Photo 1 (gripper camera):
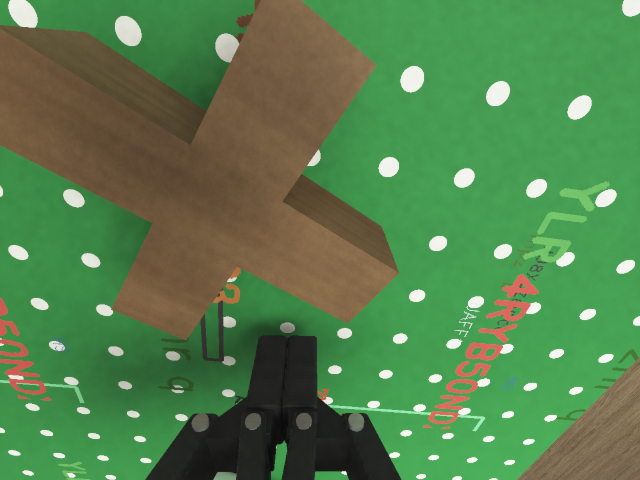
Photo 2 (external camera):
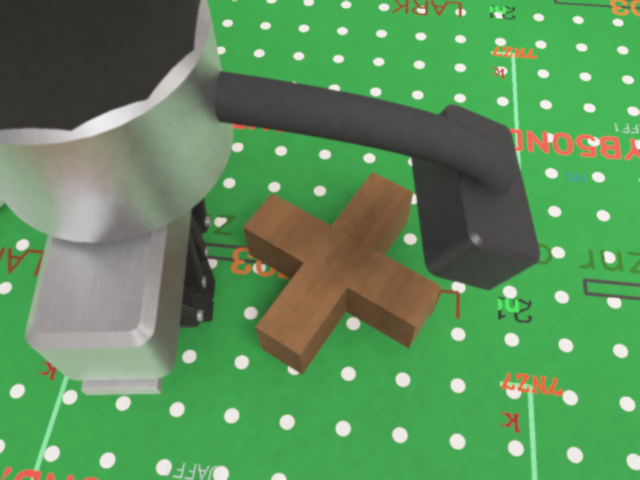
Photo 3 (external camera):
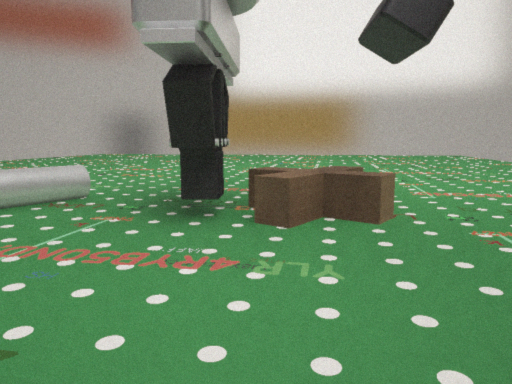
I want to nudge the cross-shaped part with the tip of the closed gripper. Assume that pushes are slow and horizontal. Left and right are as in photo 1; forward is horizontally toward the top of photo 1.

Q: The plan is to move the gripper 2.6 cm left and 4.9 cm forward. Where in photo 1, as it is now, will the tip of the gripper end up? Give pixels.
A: (200, 253)

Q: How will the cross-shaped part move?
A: It slides, and turns clockwise by about 25° (seen from above).
